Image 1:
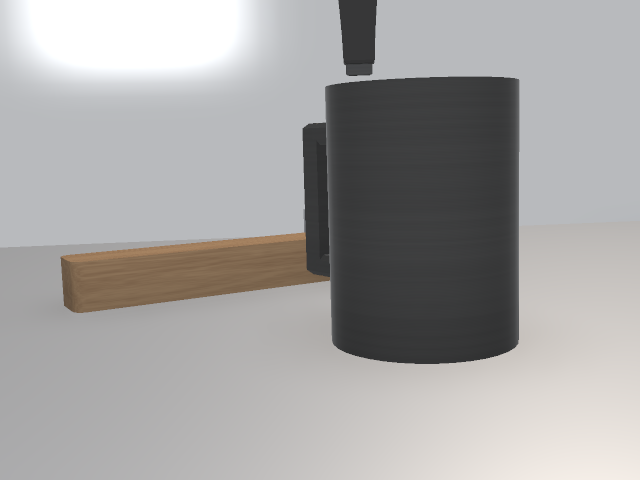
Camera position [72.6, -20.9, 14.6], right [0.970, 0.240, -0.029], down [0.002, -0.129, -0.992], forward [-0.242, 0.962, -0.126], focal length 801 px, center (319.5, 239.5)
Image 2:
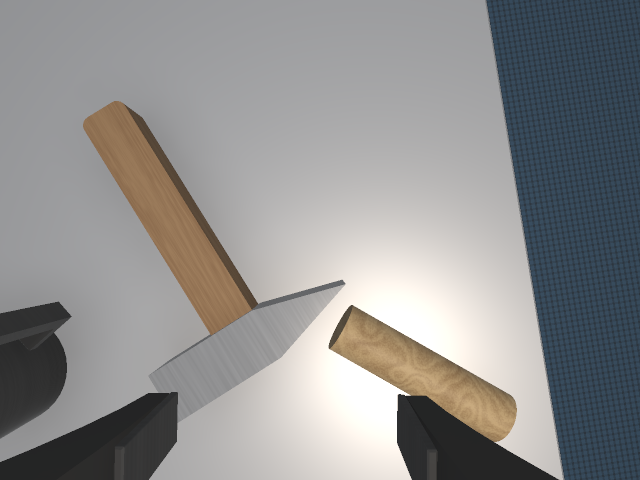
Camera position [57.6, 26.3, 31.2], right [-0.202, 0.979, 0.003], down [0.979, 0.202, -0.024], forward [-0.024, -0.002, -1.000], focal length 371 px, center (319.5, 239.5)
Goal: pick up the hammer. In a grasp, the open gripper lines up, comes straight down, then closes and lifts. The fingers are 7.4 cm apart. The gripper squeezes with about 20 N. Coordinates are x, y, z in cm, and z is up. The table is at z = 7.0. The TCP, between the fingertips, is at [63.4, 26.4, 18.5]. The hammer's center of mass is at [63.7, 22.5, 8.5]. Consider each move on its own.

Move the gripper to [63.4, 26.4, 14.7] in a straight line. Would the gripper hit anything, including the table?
No.

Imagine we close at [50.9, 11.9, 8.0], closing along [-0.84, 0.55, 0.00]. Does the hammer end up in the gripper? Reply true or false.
false
